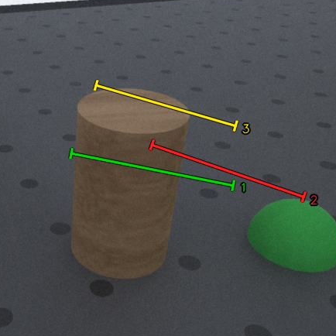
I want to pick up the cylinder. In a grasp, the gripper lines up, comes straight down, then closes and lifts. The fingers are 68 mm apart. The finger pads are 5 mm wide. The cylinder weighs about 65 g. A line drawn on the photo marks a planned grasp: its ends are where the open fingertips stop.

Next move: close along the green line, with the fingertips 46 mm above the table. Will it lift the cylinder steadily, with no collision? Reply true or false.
true
